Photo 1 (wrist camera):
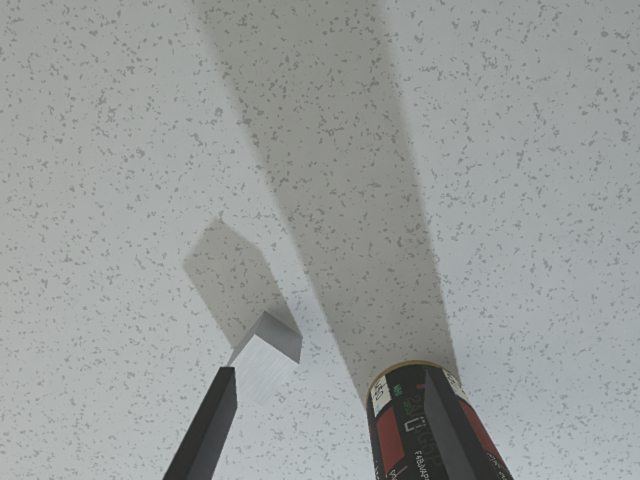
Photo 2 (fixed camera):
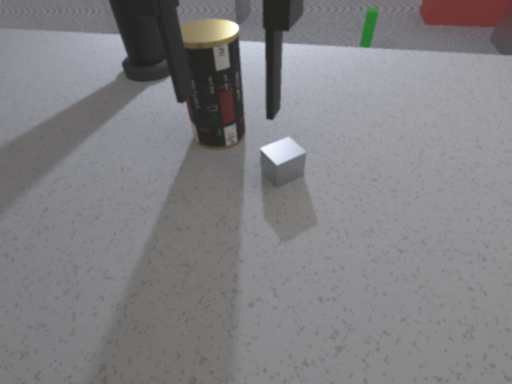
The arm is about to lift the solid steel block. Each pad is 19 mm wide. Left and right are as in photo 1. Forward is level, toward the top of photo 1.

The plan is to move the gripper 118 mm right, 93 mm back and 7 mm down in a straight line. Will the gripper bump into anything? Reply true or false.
true
